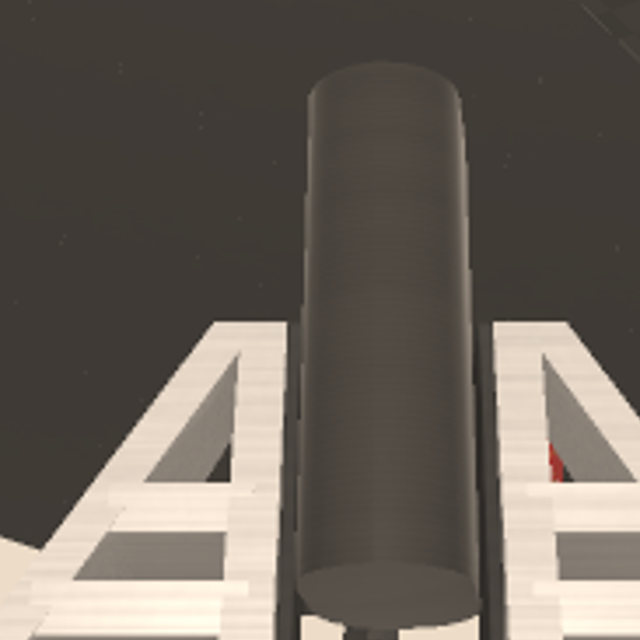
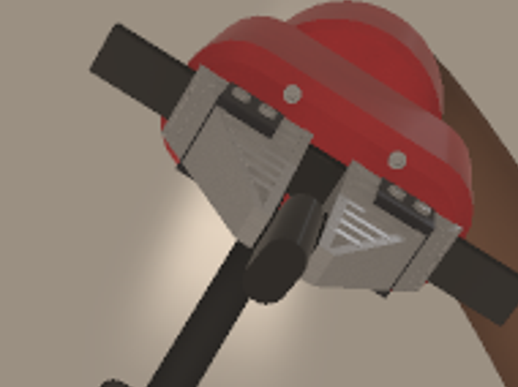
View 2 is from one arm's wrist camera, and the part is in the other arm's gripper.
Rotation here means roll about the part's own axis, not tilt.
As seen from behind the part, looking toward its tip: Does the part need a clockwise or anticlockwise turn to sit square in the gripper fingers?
Clockwise
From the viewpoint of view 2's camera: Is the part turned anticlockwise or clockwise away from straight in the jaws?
Clockwise
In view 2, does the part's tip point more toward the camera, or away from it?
Toward
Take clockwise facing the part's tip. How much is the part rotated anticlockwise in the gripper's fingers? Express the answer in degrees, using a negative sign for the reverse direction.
-6.4
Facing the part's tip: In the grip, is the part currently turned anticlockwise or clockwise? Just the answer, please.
Clockwise
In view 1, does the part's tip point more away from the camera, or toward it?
Away
